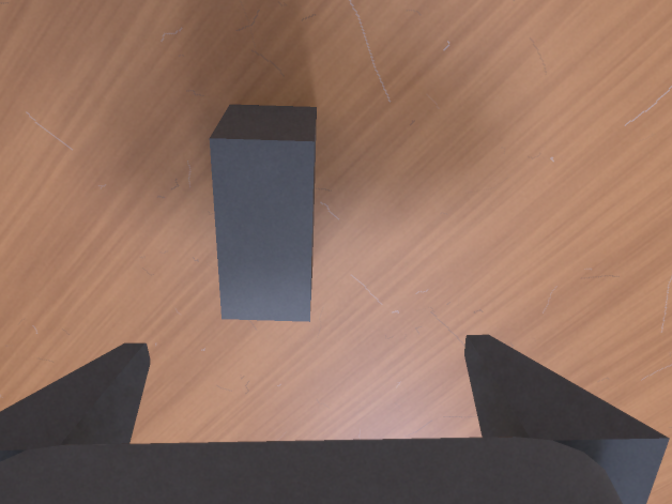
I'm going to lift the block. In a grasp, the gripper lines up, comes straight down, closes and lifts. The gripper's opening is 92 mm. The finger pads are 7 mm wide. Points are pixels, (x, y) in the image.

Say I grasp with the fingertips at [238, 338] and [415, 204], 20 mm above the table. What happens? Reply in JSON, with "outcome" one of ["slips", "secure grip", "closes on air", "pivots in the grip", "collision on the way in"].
{"outcome": "slips"}
